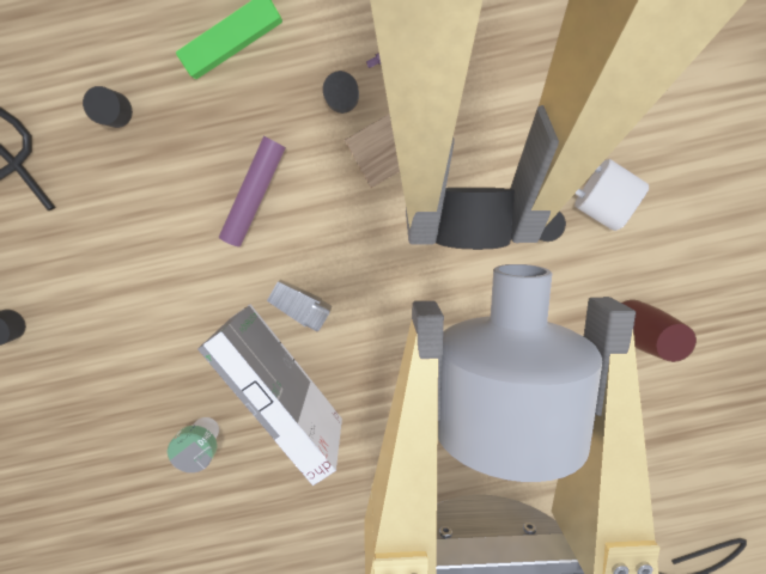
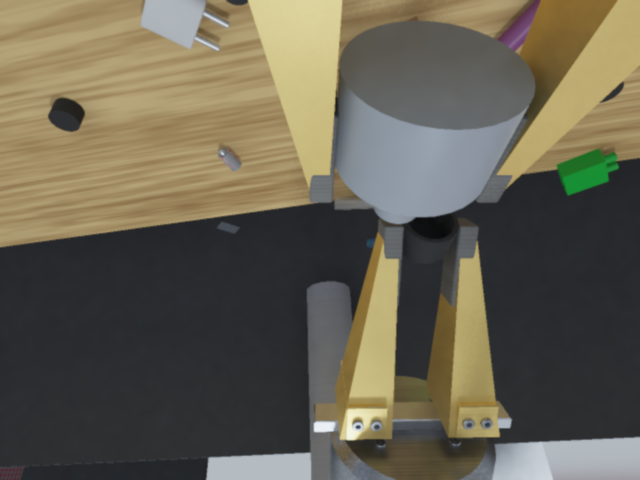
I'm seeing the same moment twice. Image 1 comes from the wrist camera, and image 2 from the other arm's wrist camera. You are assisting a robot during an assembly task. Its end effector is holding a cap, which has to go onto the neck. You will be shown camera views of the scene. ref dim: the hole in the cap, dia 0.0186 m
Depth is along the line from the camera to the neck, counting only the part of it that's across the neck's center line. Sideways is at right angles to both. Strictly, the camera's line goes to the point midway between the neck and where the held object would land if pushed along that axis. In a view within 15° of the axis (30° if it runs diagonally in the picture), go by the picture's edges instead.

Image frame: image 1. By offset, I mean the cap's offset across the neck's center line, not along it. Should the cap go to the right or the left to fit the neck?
It should go to the right.
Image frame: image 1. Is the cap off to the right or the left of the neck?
It's off to the left.
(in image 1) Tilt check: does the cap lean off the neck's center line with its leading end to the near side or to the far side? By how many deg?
0°
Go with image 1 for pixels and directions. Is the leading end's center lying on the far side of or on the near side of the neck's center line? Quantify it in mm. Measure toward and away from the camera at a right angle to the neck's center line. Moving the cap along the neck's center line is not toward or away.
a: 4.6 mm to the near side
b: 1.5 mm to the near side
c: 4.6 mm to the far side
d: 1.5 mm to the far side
a
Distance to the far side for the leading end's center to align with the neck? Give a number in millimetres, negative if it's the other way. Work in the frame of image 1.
4.6
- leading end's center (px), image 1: (471, 242)
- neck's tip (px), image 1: (522, 270)
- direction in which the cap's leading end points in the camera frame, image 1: [0.01, 0.96, 0.28]
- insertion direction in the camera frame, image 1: [0.01, 0.96, 0.28]
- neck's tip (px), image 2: (395, 206)
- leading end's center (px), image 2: (430, 220)
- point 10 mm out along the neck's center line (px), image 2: (390, 222)
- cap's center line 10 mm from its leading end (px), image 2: (424, 234)
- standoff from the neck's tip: 8.8 mm
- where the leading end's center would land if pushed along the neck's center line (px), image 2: (436, 206)
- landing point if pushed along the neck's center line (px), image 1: (470, 271)
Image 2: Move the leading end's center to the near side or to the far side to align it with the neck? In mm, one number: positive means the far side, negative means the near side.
-6.6
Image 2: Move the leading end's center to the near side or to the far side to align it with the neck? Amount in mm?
6.6 mm to the near side
